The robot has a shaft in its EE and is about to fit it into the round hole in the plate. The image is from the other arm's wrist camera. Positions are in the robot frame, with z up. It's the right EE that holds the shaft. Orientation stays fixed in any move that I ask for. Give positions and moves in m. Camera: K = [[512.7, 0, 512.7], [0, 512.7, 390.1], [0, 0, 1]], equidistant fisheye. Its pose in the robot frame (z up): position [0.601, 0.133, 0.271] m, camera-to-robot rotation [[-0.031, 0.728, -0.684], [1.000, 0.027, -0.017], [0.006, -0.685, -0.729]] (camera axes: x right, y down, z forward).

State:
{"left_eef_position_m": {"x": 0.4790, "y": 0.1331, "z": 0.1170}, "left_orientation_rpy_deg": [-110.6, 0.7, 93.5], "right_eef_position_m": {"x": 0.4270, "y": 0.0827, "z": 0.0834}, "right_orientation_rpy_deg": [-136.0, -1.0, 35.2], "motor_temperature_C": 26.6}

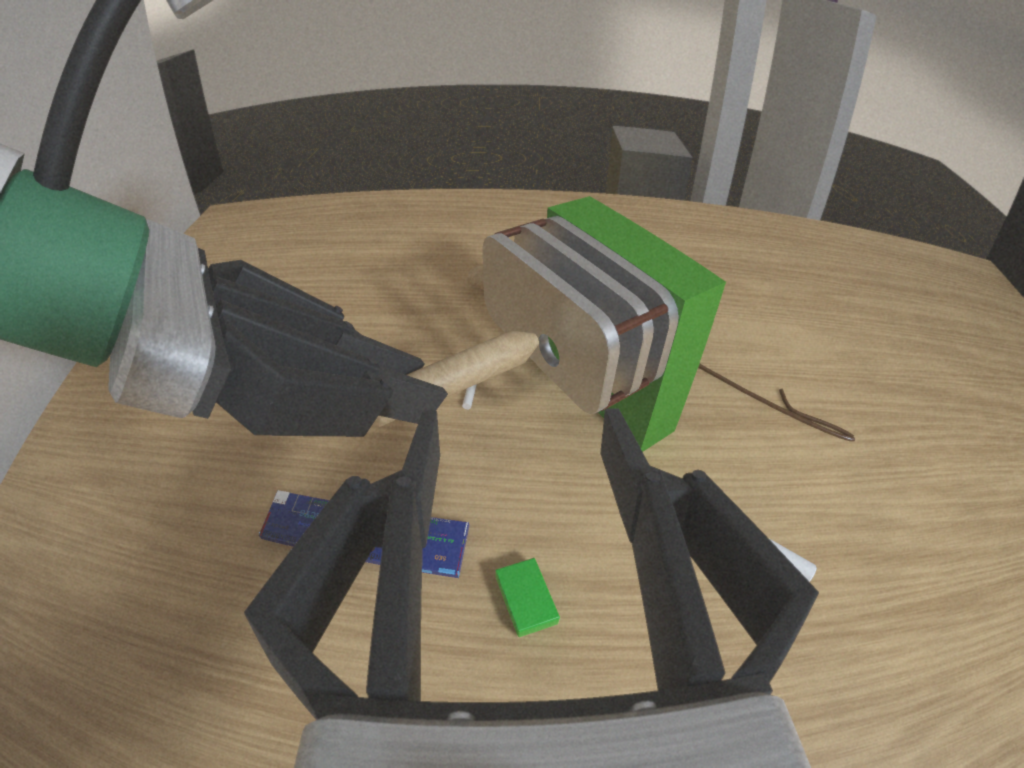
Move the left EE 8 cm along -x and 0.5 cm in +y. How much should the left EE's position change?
{"x": -0.0800, "y": 0.0050, "z": 0.0000}
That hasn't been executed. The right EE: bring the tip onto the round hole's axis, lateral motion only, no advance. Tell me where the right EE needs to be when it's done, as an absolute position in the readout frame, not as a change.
{"x": 0.4278, "y": 0.0832, "z": 0.0716}
